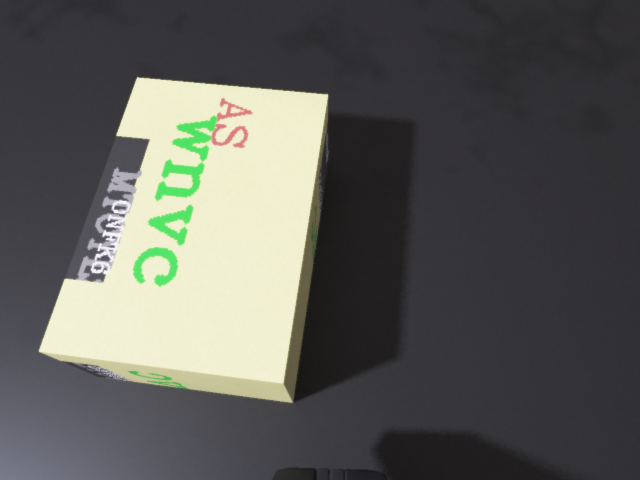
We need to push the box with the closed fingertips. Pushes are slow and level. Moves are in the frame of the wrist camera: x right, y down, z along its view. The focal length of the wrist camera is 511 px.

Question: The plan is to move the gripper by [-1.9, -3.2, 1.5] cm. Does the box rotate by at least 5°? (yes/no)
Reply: no

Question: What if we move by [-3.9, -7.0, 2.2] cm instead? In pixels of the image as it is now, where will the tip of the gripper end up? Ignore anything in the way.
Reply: [156, 120]

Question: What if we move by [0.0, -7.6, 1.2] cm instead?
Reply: [329, 77]

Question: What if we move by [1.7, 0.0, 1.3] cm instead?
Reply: [409, 447]

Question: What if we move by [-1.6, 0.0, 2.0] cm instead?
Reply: [256, 433]
